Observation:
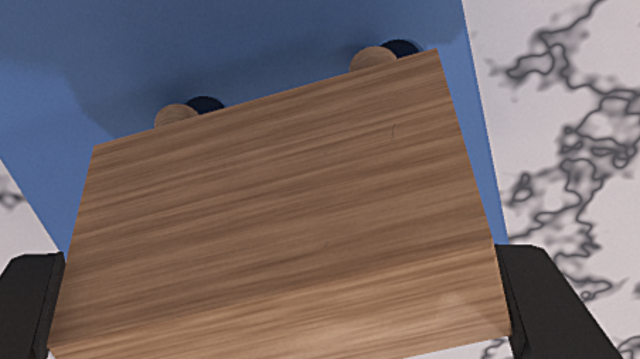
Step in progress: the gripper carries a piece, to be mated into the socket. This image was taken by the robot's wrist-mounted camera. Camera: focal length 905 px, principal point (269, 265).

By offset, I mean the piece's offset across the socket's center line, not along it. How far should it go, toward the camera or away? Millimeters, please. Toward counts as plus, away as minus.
-1.4 mm
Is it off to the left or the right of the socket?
left
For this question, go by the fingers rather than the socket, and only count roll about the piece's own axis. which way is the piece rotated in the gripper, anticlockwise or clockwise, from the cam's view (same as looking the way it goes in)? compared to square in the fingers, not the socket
anticlockwise
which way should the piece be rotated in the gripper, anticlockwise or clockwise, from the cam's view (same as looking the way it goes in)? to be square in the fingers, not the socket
clockwise
